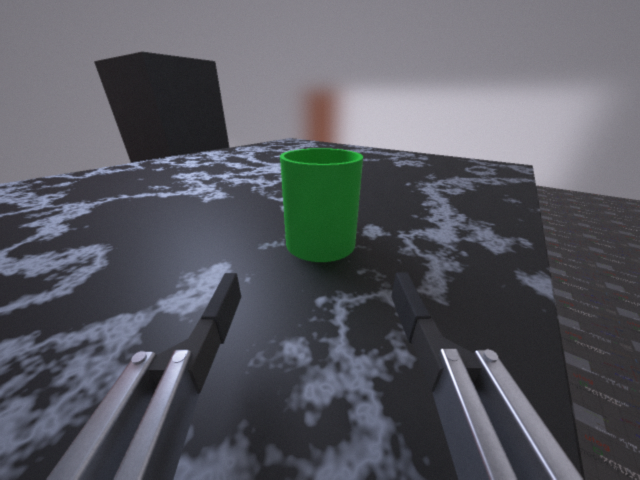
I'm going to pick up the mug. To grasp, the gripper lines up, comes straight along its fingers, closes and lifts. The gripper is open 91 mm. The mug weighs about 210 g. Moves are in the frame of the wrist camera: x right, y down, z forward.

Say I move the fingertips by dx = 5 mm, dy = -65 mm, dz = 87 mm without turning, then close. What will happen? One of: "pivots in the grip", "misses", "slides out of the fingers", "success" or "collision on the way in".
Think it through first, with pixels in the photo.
Open fingertips: [275, 199] and [371, 199]
Their height above the table: 53 mm
Way in: clear.
The fingers overlap it by 27 mm from their tips.
Width at the pads: 70 mm
Once gripped, the pads press on it about 10° from head-on.
Weight: about 210 g
Center of mass: [322, 206]
The pads can hold that.
Answer: success

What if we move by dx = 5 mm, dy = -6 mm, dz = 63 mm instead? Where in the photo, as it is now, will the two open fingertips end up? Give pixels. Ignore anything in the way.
[269, 264] and [377, 264]

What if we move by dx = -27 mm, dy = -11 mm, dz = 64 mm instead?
[232, 258] and [339, 258]

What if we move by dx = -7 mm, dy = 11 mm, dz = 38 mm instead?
[247, 290] and [369, 289]

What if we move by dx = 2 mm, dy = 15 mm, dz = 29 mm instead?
[255, 298] and [383, 298]
